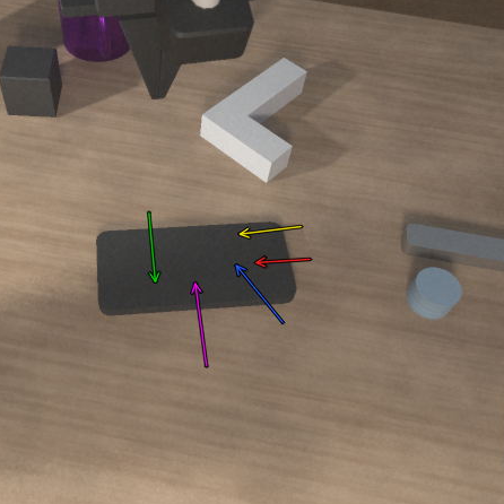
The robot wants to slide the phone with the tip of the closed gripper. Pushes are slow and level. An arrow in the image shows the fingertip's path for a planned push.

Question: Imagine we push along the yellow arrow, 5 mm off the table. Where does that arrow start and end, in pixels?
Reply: From (301, 226) to (239, 234)

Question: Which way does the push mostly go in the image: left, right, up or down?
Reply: left

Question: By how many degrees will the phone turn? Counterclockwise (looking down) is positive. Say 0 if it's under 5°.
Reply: 7
